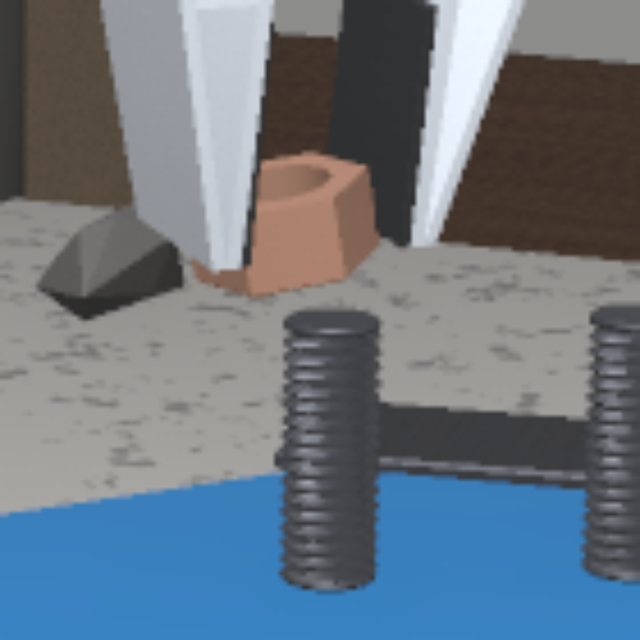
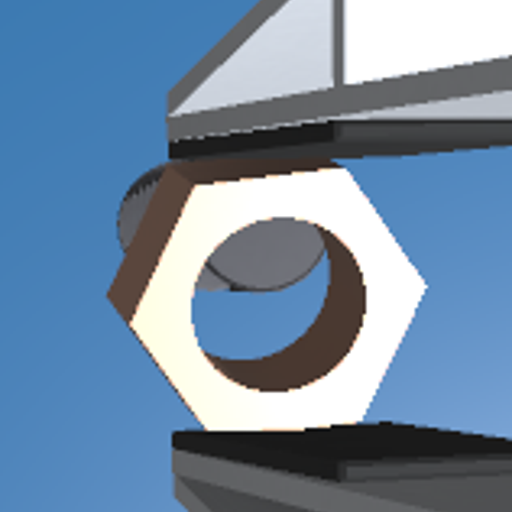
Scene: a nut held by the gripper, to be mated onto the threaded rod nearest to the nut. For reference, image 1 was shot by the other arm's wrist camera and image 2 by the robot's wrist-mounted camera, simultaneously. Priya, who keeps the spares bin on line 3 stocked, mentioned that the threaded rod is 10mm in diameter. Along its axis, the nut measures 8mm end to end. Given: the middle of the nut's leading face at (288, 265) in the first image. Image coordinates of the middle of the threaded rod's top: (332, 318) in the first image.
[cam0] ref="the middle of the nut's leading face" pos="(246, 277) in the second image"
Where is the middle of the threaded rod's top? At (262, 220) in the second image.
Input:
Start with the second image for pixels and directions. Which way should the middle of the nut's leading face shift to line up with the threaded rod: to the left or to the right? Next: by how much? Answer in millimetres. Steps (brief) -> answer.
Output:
Leading end at (246, 277), threaded rod at (262, 220)
Gap along the axis ≈ 5.3 mm
Pushed straight on, it lands at (227, 276)
Its miss has a component of 35.1 px to the left
Scale that way ≈ 14.71 px/mm
Offset = 35.1 / 14.71 = 2.4 mm
Answer: Right, 2.4 mm
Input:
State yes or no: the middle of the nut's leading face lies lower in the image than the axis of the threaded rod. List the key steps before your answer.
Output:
Leading end at (246, 277), threaded rod at (262, 220)
Gap along the axis ≈ 5.3 mm
Pushed straight on, it lands at (227, 276)
Its miss has a component of 56.3 px toward the bottom of the picture
Scale that way ≈ 15.01 px/mm
Offset = 56.3 / 15.01 = 3.8 mm
Answer: Yes
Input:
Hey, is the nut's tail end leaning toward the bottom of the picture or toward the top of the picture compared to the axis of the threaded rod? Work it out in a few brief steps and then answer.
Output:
Leading end at (246, 277)
10 mm back along its center line: (285, 310)
If it were straight, that would be at (285, 278)
The difference has a component of 32.1 px toward the bottom of the picture
At about 16.54 px/mm, that's 32.1 / 16.54 = 1.9 mm
Its tail end leans asin(1.9 / 10) = 11° that way, so its leading end points toward the top of the picture
Answer: Down
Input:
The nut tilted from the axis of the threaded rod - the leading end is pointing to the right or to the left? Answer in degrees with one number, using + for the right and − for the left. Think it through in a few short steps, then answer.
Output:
Leading end at (246, 277)
10 mm back along its center line: (285, 310)
If it were straight, that would be at (285, 278)
The difference has a component of 0.5 px to the right
At about 16.19 px/mm, that's 0.5 / 16.19 = 0.0 mm
Its tail end leans asin(0.0 / 10) = 0° that way
Answer: 0
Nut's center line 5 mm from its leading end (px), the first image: (280, 217)
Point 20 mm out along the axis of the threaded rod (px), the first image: (336, 119)
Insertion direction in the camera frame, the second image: [-0.10, -0.04, 0.99]
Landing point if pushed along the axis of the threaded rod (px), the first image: (287, 317)
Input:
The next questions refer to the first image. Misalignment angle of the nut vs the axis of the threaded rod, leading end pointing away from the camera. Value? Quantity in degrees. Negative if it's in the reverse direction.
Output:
6
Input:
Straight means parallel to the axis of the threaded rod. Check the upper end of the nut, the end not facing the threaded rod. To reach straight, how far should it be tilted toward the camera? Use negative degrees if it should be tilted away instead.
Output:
-6°
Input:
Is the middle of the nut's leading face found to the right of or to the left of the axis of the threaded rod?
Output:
Left
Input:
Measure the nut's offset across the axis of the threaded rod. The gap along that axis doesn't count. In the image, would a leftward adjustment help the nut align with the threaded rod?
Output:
No
